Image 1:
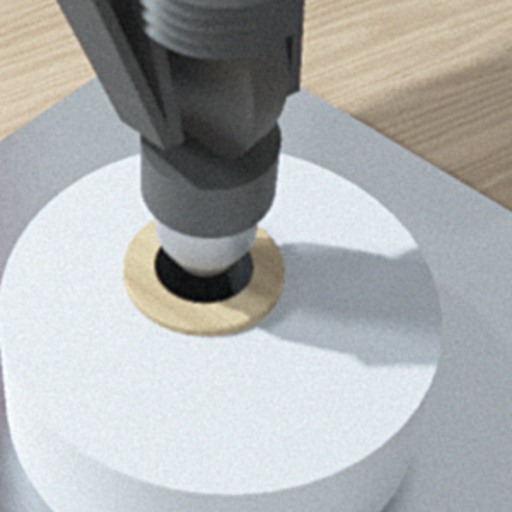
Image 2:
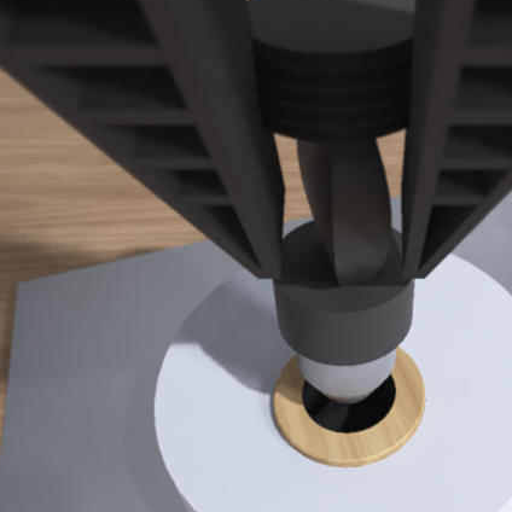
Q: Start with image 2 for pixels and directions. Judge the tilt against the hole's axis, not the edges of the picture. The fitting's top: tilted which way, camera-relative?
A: Away from the camera.
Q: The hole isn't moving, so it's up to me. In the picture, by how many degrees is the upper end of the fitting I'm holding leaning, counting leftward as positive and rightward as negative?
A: -2.7°
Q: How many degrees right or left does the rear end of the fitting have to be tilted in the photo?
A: 2.7° left.
